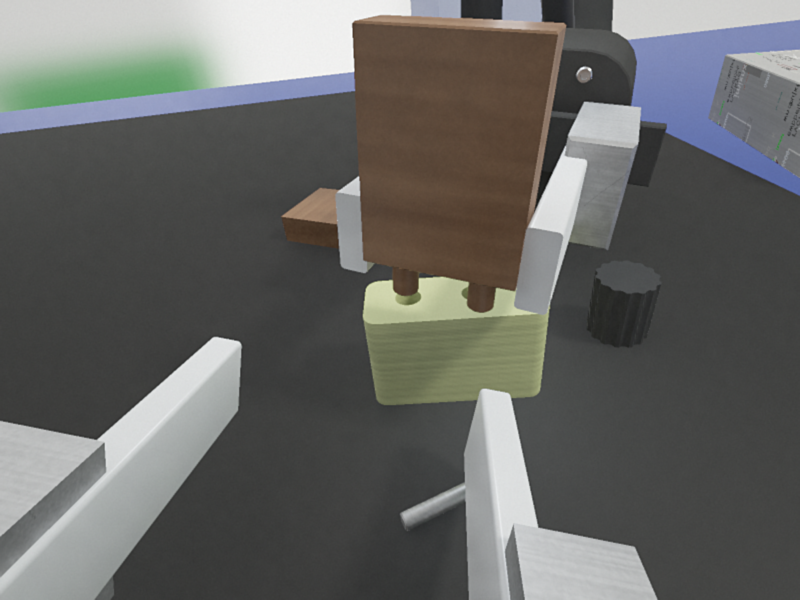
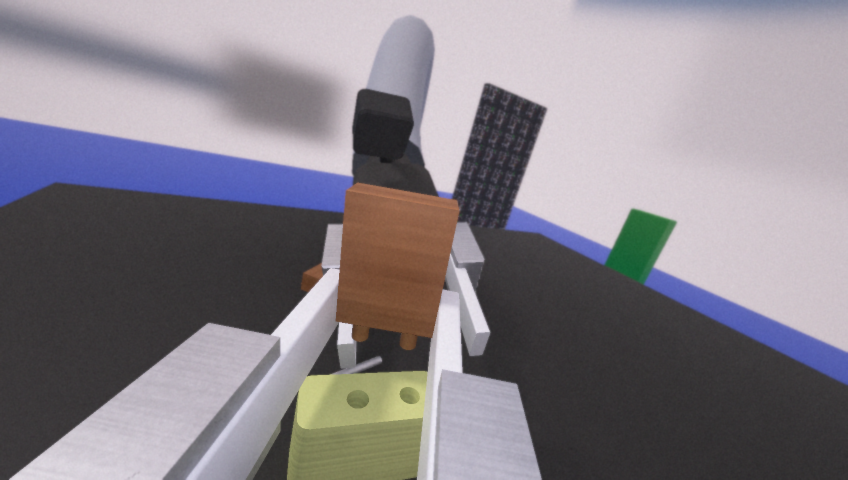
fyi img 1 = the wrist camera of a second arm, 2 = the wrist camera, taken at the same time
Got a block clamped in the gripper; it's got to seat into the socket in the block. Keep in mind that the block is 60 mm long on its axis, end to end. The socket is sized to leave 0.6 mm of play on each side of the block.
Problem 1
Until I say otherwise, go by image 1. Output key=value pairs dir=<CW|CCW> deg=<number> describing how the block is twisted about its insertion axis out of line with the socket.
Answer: dir=CW deg=21
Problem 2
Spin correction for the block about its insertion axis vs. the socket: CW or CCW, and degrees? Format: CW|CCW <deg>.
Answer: CCW 21
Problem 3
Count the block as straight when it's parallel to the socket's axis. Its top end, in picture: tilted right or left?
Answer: right
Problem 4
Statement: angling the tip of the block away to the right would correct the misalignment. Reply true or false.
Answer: true
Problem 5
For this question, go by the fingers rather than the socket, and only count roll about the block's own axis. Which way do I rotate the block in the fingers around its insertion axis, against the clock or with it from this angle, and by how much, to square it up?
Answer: With the clock, 2°
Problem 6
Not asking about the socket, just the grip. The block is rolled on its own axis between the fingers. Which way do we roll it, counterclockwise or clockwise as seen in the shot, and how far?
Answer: Clockwise, 2°
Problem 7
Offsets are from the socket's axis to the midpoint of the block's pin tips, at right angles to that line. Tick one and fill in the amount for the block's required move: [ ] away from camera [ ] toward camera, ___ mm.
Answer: Away from camera, 16.8 mm
